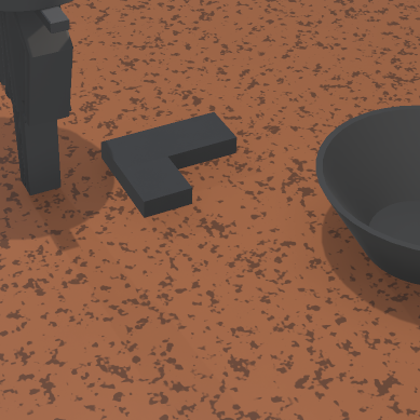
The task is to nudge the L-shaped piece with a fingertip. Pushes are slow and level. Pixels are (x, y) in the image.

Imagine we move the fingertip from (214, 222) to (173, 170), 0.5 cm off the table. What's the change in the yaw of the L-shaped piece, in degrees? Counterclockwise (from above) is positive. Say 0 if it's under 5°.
0
